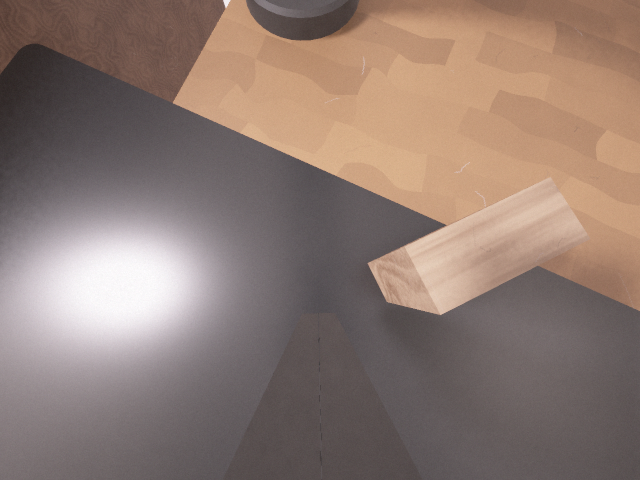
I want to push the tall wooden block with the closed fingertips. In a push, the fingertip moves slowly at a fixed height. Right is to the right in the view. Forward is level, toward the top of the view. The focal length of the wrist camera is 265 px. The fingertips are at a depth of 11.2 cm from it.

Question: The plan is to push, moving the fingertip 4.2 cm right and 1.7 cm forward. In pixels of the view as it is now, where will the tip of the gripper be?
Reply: (414, 281)

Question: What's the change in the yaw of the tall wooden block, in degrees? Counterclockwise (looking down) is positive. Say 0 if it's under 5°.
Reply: 0
